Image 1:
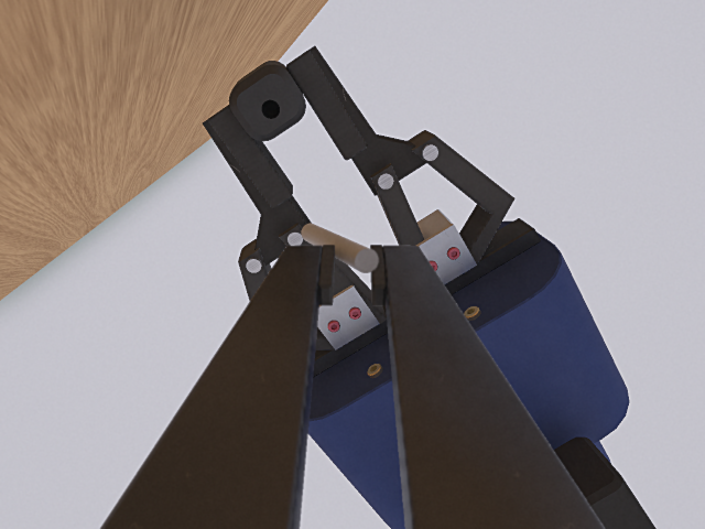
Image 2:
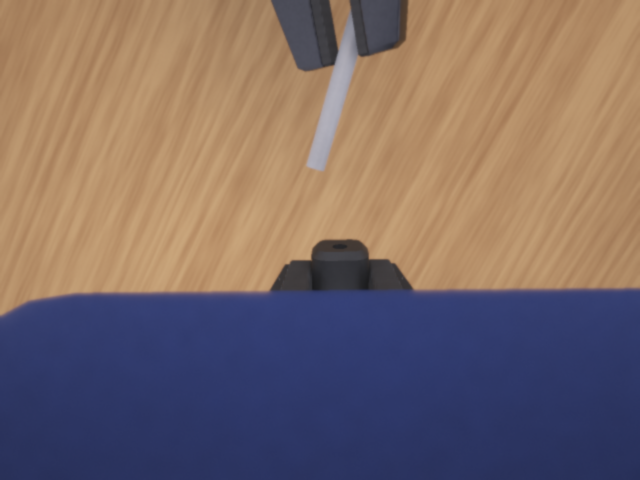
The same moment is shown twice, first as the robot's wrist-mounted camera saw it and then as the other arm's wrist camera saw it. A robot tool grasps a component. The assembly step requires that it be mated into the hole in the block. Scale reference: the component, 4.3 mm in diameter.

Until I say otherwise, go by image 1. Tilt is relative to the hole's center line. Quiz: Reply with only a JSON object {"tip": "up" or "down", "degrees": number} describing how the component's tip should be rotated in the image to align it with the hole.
{"tip": "up", "degrees": 12.0}

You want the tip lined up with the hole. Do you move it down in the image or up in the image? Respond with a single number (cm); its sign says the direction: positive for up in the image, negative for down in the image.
+2.39
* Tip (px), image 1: [310, 232]
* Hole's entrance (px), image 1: [270, 109]
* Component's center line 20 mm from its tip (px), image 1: [338, 246]
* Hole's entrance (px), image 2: [339, 246]
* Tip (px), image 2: [315, 168]
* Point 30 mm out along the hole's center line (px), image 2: [339, 149]
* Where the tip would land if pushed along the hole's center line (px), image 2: [318, 277]
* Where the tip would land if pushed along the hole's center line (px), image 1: [304, 196]

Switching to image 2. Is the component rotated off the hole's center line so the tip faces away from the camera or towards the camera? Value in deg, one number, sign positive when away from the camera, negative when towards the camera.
-3.3

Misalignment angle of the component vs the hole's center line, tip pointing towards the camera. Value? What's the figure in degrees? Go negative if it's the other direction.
+3.3
